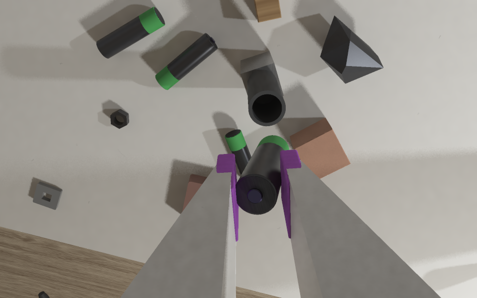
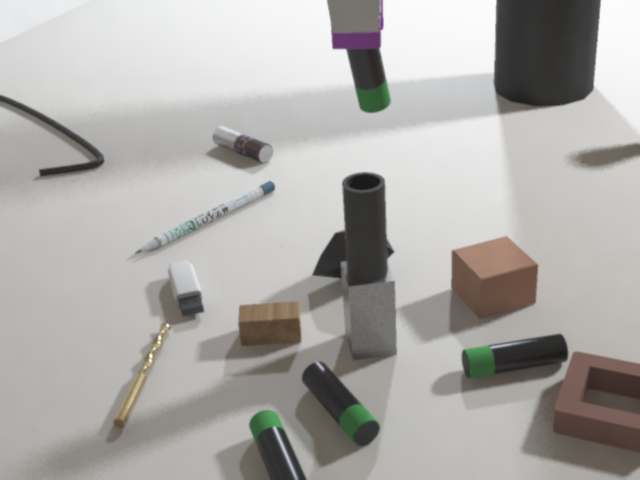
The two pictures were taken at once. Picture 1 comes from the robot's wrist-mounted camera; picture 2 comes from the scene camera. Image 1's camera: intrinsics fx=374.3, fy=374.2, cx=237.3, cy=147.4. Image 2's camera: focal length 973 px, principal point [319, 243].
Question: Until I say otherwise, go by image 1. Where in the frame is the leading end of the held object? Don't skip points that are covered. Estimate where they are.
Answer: [273, 150]
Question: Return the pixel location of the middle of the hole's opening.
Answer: [267, 108]
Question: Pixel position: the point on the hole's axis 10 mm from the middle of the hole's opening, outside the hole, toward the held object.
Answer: [268, 114]
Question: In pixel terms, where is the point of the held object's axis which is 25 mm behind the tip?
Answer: [265, 169]
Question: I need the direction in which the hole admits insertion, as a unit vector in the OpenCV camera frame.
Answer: [0.01, -0.41, 0.91]
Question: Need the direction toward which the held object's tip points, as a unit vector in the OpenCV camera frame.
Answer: [0.21, -0.28, 0.94]
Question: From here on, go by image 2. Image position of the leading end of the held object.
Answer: [375, 104]
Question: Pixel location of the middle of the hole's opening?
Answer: [363, 182]
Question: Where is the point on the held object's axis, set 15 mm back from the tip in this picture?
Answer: [369, 75]
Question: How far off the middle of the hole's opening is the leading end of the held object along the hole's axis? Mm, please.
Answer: 39.1 mm
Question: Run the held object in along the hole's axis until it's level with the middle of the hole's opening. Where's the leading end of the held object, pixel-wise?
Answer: [377, 181]
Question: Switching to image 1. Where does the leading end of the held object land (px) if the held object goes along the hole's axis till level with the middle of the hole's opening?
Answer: [267, 120]
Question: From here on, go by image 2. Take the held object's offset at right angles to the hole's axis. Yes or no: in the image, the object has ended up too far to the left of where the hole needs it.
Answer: No
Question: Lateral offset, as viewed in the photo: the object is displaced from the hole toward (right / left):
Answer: Right
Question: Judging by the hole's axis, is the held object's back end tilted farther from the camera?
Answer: no
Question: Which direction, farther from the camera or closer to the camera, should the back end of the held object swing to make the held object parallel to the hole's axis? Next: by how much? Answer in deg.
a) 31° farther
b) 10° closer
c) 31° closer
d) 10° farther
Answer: d
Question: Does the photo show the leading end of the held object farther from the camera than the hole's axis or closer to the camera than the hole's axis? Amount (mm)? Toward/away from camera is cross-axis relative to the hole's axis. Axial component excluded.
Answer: 0.4 mm closer
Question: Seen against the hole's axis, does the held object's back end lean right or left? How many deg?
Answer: 9° left
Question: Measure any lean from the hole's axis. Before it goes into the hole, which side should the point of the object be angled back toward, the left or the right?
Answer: It should be angled back toward the left.
